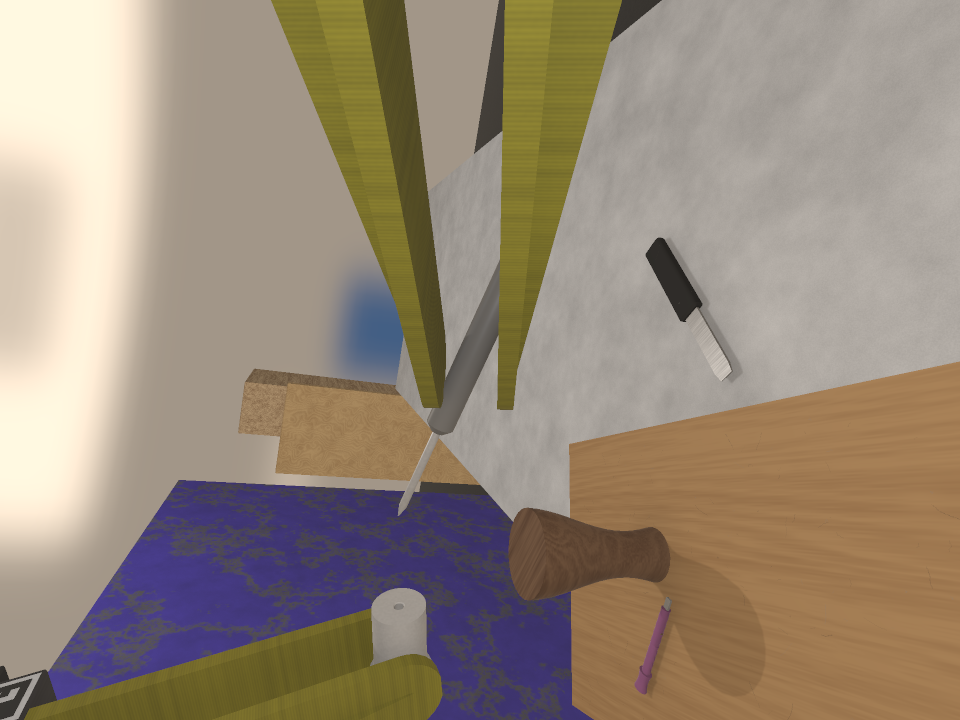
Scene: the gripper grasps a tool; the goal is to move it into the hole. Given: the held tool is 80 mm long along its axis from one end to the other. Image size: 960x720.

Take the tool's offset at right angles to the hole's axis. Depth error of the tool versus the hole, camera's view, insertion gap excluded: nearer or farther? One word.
farther
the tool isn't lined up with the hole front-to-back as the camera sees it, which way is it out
back, away from the camera
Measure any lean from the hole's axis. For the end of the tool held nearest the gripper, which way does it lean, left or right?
right
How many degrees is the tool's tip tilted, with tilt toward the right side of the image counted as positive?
-24°
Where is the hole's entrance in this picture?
[398, 605]
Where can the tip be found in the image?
[398, 515]
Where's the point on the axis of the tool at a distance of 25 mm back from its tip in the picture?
[433, 439]
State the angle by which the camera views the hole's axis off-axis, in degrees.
52
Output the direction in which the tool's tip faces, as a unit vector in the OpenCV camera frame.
[-0.41, 0.89, 0.21]
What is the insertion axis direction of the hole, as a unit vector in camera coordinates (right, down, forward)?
[-0.01, 0.97, 0.23]
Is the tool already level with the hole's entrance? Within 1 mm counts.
no
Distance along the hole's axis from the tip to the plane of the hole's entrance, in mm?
27 mm
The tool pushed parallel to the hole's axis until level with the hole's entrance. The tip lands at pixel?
[400, 597]
